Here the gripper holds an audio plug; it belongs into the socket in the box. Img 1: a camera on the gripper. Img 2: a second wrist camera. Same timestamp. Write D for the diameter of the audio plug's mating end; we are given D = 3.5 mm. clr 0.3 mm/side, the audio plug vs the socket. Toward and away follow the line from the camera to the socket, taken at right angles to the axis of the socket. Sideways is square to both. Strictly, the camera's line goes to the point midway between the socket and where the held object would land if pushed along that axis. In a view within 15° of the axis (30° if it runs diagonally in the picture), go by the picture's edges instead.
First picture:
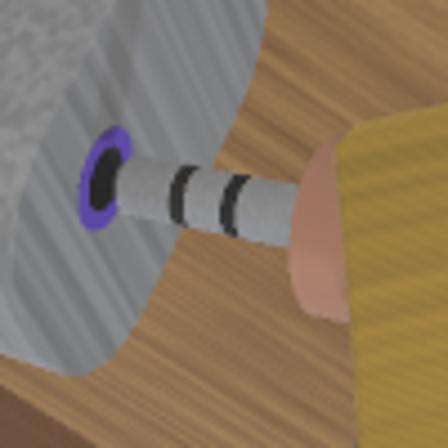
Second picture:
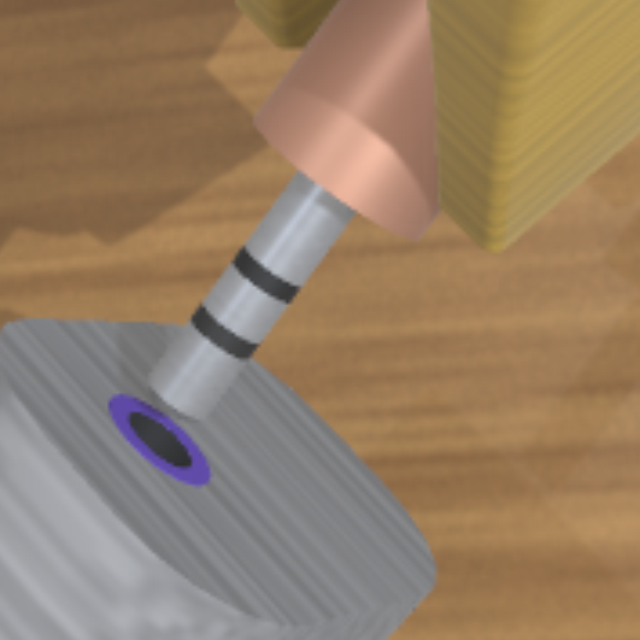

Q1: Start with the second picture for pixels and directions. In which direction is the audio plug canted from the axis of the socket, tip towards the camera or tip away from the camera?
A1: Towards
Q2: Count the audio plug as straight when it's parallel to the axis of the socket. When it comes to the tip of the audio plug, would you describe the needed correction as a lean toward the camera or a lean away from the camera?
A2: Away
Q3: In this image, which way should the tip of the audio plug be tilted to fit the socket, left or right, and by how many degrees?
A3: Left, 4 degrees
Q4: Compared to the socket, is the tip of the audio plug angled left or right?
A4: Right.
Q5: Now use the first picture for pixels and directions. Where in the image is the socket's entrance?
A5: [105, 178]
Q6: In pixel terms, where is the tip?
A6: [124, 183]
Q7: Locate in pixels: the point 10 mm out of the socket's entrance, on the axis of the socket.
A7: [250, 220]
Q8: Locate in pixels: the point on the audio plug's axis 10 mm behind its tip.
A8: [269, 211]
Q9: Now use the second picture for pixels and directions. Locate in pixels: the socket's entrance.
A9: [159, 440]
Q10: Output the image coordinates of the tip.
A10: [170, 406]
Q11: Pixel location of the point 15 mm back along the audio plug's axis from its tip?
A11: [348, 161]
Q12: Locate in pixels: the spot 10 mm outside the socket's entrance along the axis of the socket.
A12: [288, 290]
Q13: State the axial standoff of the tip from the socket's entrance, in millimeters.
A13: 2 mm
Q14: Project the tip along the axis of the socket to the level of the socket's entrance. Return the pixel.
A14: [149, 431]
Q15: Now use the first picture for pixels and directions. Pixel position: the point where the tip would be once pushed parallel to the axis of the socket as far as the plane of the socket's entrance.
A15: [100, 176]
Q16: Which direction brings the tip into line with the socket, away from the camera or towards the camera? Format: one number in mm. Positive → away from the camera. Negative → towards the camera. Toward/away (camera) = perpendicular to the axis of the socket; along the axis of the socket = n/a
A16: +1
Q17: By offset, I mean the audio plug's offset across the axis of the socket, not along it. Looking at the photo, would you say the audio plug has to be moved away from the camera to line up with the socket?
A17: Yes
